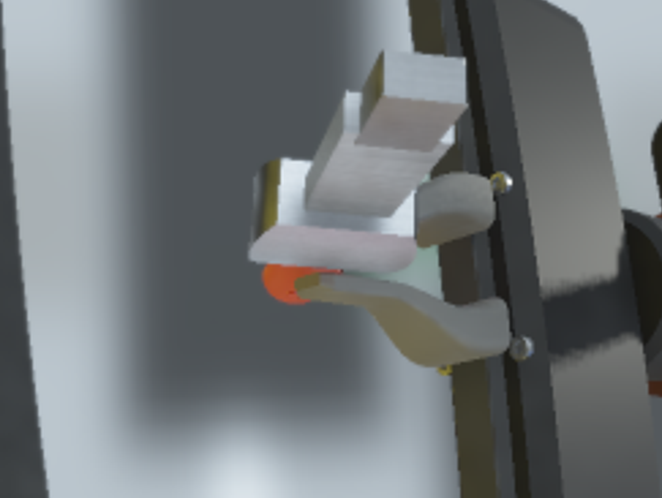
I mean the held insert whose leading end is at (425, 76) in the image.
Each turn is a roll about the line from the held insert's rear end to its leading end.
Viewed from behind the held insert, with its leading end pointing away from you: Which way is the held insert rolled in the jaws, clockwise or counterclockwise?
Counterclockwise
